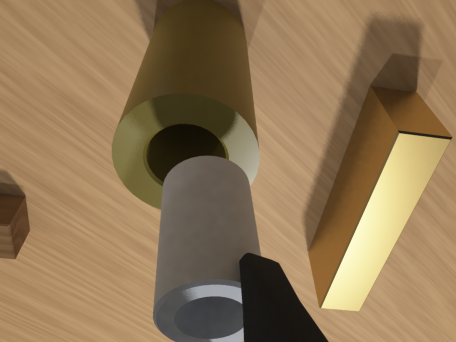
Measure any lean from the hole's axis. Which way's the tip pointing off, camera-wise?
Toward the camera.
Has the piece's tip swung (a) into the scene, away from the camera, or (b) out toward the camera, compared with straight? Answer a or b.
b
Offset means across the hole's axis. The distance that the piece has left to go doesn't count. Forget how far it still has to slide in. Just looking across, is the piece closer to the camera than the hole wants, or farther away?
closer
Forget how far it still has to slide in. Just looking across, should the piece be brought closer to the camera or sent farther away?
farther away
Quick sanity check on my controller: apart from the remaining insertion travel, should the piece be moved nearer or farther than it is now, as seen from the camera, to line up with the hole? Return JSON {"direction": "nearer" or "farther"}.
{"direction": "farther"}
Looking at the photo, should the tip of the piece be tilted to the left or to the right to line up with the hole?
To the right.
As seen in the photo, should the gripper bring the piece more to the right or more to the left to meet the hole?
It should bring it more to the left.
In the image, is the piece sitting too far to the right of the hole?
Yes
